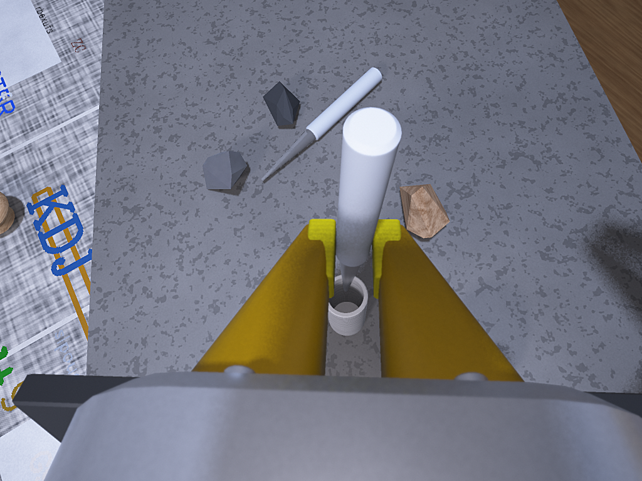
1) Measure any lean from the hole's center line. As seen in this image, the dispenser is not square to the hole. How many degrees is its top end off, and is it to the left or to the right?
3 degrees, to the right
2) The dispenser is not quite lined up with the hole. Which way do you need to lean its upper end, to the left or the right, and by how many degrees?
To the left, 3°
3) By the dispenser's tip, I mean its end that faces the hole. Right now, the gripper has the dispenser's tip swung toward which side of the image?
Left
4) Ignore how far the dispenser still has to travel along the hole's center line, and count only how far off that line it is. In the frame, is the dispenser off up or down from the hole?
down
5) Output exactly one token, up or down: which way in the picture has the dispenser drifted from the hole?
down
